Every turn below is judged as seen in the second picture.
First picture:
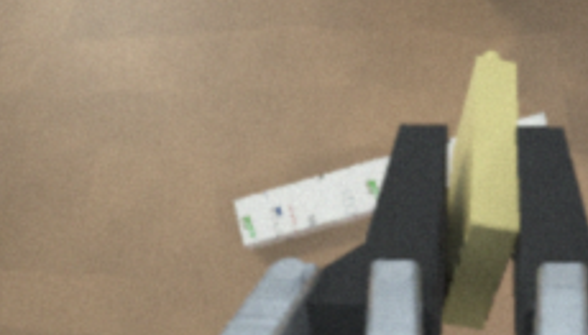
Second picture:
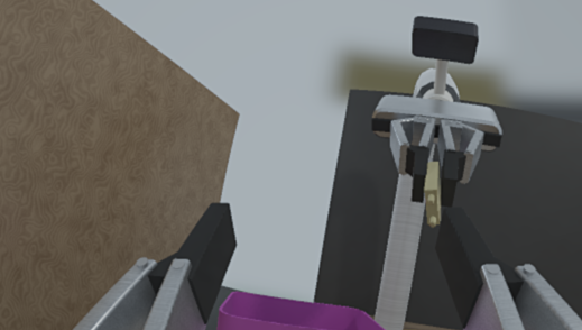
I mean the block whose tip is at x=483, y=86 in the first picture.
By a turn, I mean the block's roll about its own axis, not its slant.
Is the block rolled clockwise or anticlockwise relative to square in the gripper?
Anticlockwise
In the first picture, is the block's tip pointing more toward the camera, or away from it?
Away
